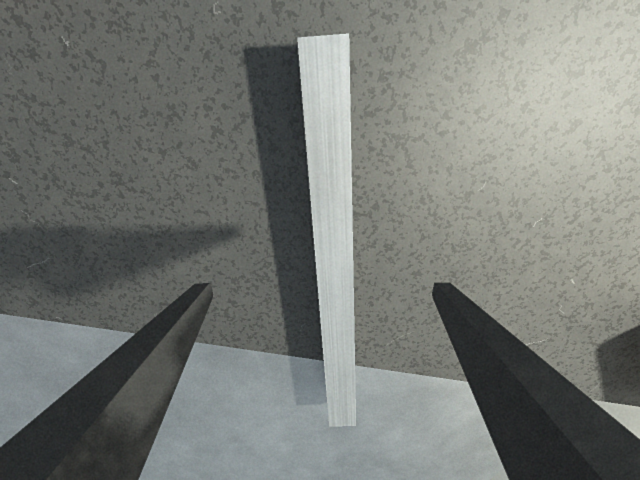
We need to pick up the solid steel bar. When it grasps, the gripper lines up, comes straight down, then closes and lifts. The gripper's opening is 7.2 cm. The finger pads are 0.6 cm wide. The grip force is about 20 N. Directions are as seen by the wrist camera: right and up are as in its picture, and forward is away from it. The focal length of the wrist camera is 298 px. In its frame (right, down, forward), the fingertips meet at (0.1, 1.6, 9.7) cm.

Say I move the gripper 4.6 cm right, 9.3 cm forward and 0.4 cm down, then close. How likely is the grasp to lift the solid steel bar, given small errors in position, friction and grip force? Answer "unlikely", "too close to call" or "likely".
unlikely
